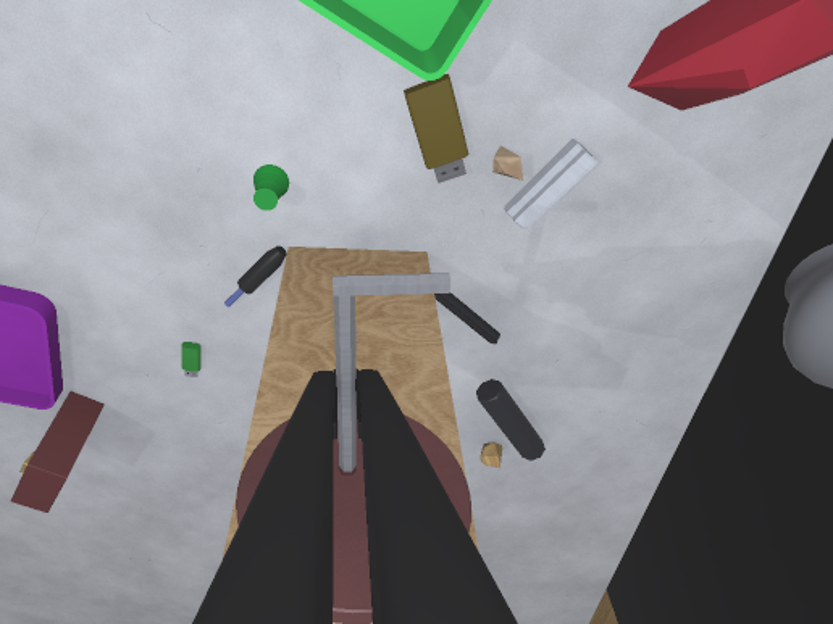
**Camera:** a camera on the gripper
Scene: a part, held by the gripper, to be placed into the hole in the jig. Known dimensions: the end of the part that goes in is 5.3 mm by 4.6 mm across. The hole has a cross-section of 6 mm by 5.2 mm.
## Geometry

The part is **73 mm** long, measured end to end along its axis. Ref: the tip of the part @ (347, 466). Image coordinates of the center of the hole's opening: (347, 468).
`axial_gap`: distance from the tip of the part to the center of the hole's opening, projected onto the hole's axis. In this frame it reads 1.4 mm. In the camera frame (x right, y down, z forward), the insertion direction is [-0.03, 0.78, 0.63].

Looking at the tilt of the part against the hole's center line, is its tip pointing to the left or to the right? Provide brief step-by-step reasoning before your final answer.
Tip at (347, 466)
50 mm back along its center line: (345, 349)
If it were straight, that would be at (353, 349)
The difference has a component of 8.1 px to the left
At about 3.86 px/mm, that's 8.1 / 3.86 = 2.1 mm
Its back end leans asin(2.1 / 50) = 2° that way, so its tip points to the right
Answer: Right

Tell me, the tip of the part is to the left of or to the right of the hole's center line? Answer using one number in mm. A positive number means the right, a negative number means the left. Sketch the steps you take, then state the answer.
Tip at (347, 466), hole at (347, 468)
Gap along the axis ≈ 1.4 mm
Pushed straight in, it lands at (347, 468)
Its miss has a component of 0.0 px to the left
Scale that way ≈ 3.13 px/mm
Offset = 0.0 / 3.13 = 0.0 mm
Answer: 0.0

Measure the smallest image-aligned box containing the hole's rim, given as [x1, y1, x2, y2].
[338, 461, 356, 475]

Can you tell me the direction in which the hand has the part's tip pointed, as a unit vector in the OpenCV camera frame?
[0.01, 0.78, 0.63]

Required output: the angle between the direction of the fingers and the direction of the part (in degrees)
74 degrees

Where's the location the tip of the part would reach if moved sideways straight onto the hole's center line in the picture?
(347, 465)

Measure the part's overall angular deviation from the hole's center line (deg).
2 degrees

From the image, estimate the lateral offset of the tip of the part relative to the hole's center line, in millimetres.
0.2 mm
